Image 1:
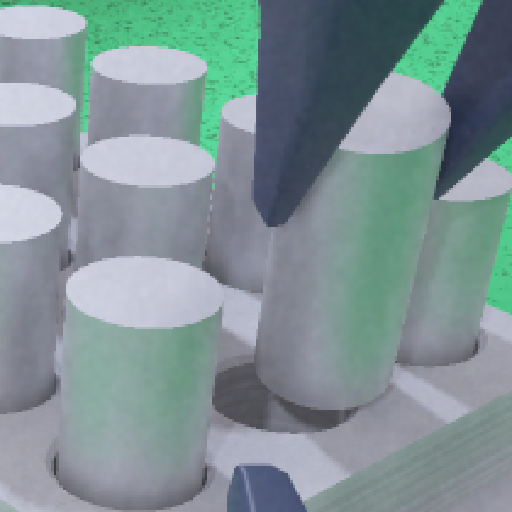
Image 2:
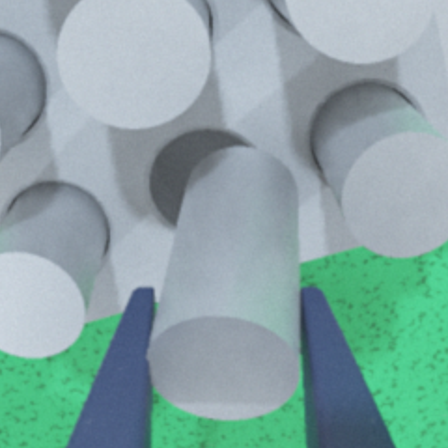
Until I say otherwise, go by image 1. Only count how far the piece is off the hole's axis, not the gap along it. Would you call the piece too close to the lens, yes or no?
No

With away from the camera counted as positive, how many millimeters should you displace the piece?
-4.7 mm

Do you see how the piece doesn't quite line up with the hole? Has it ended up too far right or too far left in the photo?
It's ended up too far right.

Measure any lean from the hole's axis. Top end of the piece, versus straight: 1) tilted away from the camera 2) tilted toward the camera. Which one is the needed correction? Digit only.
1
